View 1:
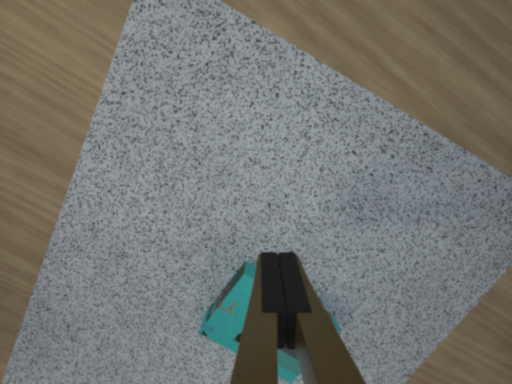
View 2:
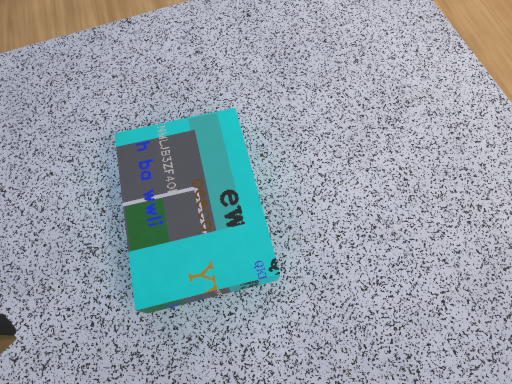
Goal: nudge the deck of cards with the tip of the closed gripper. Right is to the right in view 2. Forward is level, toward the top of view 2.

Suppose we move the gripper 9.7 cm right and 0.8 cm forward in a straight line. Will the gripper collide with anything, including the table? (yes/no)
no
